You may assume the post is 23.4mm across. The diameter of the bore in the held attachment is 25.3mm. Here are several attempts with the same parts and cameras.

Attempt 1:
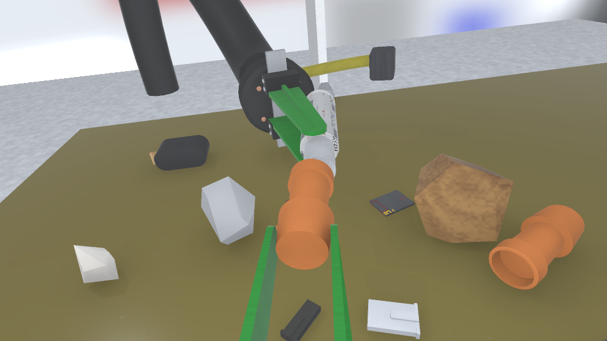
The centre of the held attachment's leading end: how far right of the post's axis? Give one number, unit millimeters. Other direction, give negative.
-4.9
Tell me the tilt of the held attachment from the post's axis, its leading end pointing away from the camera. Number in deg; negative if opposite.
2
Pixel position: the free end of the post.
[319, 171]

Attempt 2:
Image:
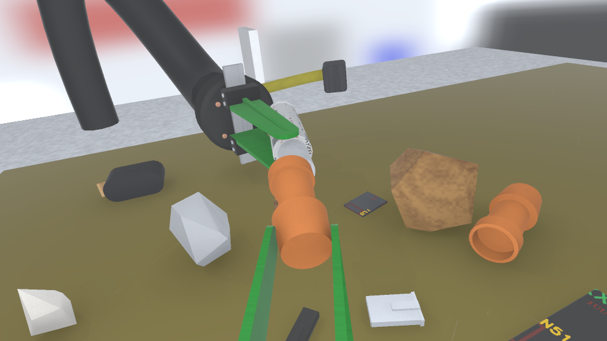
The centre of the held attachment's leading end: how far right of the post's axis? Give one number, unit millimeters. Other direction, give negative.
-5.7
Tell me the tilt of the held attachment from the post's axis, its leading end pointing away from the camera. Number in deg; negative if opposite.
-7
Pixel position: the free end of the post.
[298, 172]
